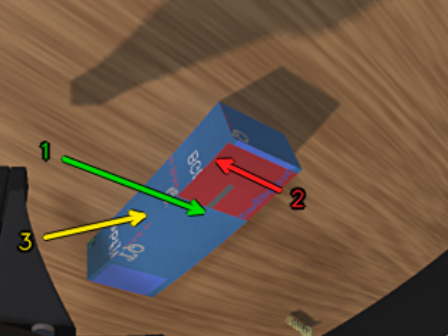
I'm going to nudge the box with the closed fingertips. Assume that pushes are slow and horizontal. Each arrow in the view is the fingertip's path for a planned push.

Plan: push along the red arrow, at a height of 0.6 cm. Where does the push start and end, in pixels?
From [279, 190] to [218, 161]

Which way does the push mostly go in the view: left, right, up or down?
left

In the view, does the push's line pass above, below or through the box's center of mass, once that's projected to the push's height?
Above it

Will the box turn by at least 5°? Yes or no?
Yes
